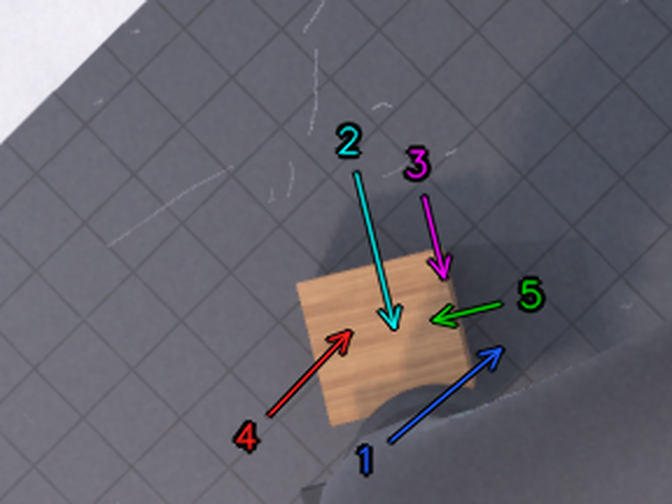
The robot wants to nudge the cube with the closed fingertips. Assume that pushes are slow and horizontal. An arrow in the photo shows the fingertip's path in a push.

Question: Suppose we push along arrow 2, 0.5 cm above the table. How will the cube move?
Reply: It slides along with almost no turn.

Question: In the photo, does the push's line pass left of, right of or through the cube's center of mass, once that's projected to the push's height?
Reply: Through it

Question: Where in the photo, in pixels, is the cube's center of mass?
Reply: [389, 332]
